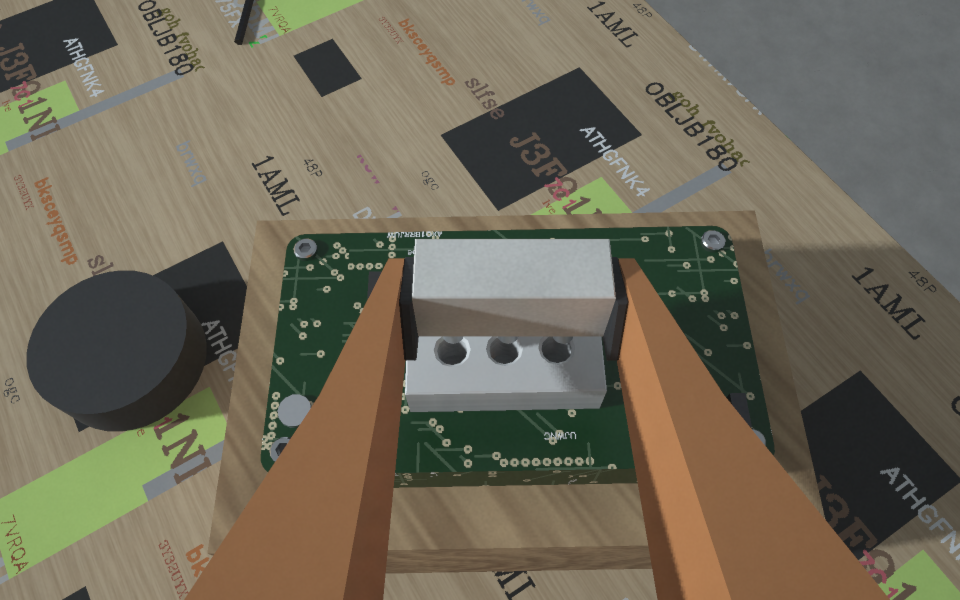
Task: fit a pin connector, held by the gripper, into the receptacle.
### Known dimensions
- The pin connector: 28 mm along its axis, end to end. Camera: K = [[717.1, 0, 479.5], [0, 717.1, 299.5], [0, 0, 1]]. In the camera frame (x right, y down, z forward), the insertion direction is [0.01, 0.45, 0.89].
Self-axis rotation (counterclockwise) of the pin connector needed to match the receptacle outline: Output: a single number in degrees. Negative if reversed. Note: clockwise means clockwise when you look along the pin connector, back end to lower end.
1
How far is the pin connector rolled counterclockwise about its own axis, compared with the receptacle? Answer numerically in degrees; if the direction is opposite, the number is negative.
-1
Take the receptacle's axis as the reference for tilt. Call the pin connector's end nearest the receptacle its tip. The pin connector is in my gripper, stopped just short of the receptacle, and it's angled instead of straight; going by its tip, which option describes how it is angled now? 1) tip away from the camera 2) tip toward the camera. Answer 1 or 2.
2
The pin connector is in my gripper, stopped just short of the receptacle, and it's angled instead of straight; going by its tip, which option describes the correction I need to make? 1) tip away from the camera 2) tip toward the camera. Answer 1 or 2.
1
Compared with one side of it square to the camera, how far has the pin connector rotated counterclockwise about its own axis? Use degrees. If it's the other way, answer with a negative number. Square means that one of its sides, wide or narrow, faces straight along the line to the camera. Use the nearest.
5
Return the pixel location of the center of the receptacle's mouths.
(504, 348)
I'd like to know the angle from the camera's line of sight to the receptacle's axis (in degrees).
23
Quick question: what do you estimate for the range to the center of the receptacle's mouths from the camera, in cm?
16.5 cm
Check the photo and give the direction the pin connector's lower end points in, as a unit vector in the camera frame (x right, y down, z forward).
[0.00, 0.49, 0.87]
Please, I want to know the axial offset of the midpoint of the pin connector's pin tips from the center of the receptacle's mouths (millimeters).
8.1
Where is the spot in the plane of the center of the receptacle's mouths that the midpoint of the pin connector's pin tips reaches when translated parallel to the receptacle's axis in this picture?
(507, 348)
